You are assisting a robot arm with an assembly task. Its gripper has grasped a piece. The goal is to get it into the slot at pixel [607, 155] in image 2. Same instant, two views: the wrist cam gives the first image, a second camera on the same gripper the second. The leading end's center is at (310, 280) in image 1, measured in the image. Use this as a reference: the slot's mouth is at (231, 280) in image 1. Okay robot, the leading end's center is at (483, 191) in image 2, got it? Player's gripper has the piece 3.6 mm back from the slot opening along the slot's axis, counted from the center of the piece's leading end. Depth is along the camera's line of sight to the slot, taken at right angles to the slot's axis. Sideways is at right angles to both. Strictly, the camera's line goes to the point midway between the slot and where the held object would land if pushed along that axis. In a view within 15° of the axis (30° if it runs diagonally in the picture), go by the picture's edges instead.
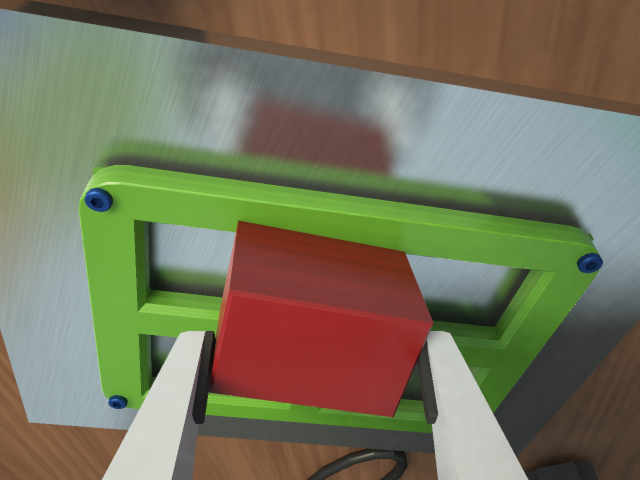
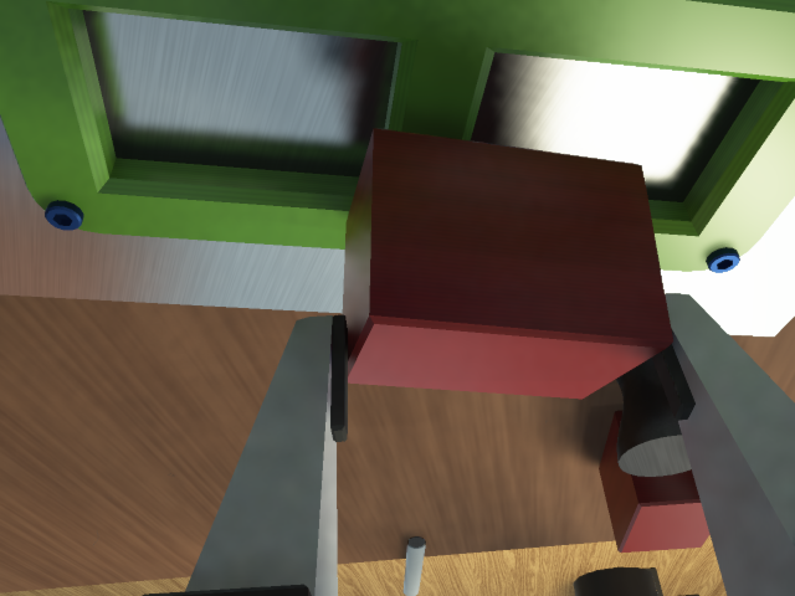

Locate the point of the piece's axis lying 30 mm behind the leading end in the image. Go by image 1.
(317, 354)
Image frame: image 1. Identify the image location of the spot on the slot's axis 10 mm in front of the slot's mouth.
(228, 308)
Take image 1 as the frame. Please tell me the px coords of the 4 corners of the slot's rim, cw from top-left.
(142, 226), (327, 249), (306, 325), (144, 308)
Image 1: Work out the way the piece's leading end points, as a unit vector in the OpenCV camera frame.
[-0.06, -0.47, 0.88]
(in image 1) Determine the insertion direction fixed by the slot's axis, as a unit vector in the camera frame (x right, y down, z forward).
[-0.01, -0.67, 0.75]
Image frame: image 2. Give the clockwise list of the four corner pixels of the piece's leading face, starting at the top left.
(377, 128), (634, 162), (564, 240), (351, 216)
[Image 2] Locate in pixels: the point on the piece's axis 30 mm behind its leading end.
(492, 354)
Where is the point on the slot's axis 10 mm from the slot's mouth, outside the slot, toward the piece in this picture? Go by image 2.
(621, 195)
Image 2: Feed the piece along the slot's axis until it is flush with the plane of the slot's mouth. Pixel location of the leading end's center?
(480, 177)
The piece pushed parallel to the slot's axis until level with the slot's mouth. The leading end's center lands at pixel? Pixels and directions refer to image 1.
(310, 270)
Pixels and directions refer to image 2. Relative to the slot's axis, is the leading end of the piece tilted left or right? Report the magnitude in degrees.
Right, 6.6°
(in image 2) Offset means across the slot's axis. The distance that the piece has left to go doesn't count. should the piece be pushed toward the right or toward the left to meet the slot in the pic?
toward the right
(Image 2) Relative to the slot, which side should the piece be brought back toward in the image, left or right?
Right
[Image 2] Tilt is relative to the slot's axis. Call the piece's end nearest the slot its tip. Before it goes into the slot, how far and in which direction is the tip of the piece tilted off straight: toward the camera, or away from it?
12.2° toward the camera
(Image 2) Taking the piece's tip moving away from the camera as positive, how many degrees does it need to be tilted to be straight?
12.2°
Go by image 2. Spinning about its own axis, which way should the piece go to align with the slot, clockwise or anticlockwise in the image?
It should go anticlockwise.
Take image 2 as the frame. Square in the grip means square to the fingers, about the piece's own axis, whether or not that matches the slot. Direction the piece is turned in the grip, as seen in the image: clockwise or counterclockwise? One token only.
clockwise
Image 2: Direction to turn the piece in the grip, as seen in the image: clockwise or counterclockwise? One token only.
counterclockwise
